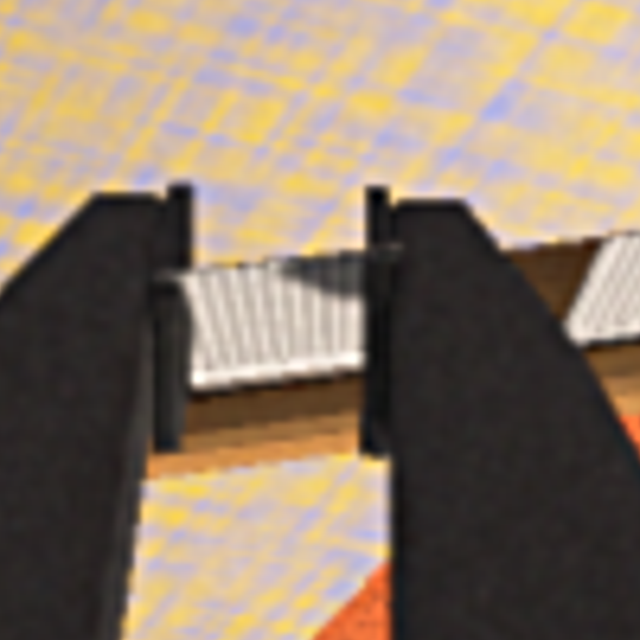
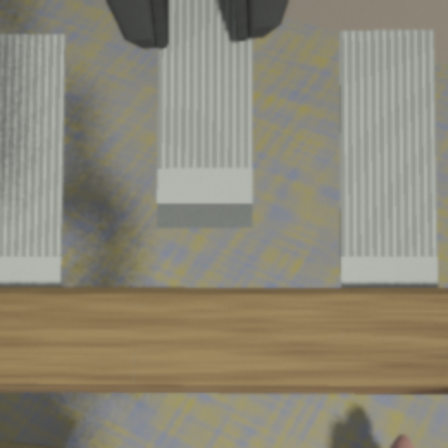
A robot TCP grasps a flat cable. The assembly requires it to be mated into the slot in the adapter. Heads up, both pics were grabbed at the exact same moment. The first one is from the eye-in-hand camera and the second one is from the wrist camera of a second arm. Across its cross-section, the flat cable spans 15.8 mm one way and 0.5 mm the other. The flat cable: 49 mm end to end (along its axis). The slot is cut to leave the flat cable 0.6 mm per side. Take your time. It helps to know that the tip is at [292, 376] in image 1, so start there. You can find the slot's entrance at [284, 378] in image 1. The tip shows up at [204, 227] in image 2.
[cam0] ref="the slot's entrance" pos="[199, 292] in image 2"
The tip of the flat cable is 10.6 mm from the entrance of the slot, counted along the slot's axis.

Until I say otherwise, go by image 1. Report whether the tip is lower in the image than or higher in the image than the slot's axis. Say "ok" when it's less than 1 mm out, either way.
lower
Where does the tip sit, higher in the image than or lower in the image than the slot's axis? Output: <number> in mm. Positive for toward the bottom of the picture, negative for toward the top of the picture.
+1
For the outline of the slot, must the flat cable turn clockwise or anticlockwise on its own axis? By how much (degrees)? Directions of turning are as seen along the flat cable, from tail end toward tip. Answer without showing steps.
0°
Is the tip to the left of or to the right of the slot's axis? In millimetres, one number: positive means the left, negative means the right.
-1
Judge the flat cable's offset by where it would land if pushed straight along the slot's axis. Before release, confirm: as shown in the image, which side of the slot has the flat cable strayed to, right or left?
Right
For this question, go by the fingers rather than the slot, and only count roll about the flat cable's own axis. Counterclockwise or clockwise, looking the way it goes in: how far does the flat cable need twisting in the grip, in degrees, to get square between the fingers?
clockwise, 8 degrees
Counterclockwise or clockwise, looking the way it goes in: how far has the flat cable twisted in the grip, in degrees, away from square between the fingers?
counterclockwise, 8 degrees
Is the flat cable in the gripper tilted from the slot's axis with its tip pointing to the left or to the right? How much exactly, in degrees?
0°
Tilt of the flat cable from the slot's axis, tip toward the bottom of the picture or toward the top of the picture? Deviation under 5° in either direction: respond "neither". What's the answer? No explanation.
neither
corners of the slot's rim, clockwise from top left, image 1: [183, 381], [382, 355], [384, 374], [185, 401]
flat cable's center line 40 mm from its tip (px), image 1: [281, 286]
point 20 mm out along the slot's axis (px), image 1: [279, 339]
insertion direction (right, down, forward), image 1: [-0.01, 0.34, 0.94]
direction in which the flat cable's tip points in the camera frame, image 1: [-0.01, 0.34, 0.94]
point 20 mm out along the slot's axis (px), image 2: [200, 175]
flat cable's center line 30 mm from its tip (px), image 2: [205, 52]
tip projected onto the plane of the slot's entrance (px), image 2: [204, 290]
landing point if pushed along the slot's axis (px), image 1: [294, 395]
